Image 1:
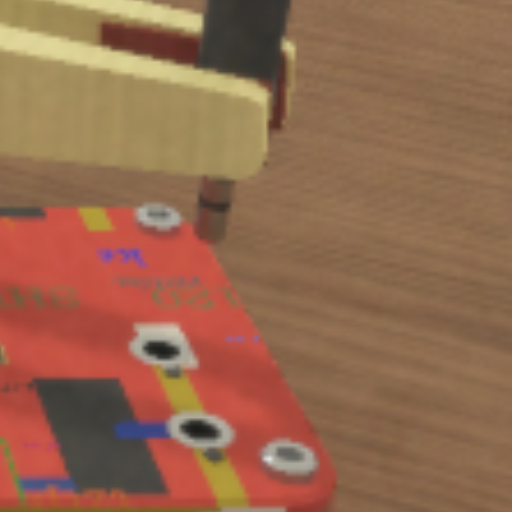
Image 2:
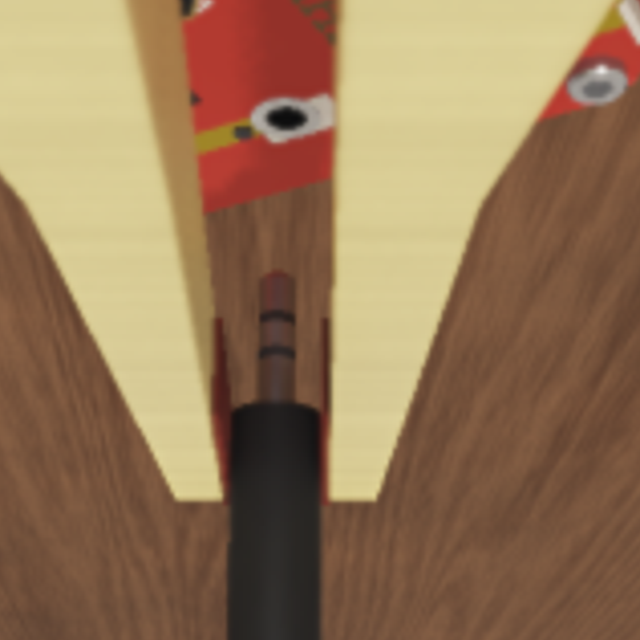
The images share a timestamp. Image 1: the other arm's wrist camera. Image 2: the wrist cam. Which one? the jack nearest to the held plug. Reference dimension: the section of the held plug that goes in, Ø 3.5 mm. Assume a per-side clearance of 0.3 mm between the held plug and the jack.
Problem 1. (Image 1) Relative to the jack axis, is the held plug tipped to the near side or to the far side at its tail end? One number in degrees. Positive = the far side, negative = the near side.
-0.6
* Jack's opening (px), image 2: [286, 118]
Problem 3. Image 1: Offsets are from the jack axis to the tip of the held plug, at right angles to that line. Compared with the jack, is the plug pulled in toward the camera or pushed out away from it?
Pulled in
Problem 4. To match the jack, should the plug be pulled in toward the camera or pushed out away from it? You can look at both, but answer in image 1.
Pushed out
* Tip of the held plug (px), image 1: [208, 238]
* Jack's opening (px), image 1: [161, 350]
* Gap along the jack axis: 0.015 m
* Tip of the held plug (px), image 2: [277, 276]
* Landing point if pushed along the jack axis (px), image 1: [195, 362]
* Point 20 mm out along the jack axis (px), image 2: [284, 304]
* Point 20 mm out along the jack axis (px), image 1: [177, 185]
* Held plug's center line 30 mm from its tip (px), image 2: [274, 585]
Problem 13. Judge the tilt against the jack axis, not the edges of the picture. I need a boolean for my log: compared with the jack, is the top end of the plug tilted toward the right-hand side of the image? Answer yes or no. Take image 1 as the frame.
yes
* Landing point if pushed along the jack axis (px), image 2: [278, 140]
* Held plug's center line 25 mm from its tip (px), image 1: [244, 26]
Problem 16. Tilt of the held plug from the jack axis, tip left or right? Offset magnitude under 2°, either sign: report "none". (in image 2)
none
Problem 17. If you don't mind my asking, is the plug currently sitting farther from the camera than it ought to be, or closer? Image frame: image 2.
farther
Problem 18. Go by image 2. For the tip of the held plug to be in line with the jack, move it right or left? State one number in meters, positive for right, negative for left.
0.001
